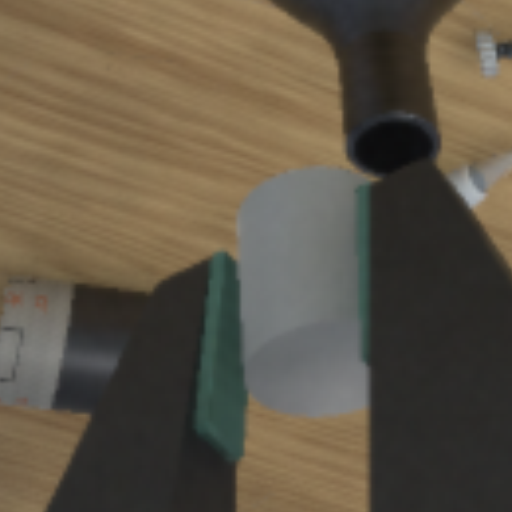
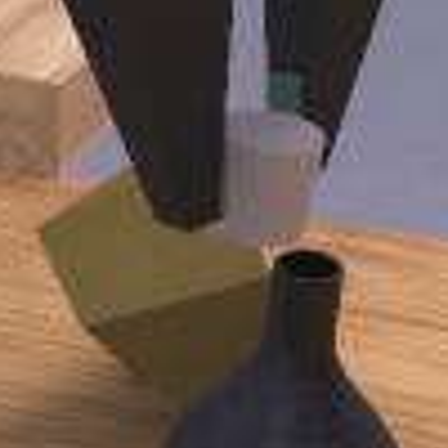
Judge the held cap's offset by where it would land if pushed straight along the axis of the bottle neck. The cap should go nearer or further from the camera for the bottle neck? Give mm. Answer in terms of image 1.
Further, 1 mm.

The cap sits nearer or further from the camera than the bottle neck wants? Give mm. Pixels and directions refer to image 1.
Nearer, 1 mm.

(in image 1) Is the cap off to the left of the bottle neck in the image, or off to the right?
It's off to the left.

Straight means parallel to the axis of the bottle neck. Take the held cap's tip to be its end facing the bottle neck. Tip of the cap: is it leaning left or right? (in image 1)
Left.

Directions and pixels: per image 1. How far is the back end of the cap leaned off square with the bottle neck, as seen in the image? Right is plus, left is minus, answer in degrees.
4°
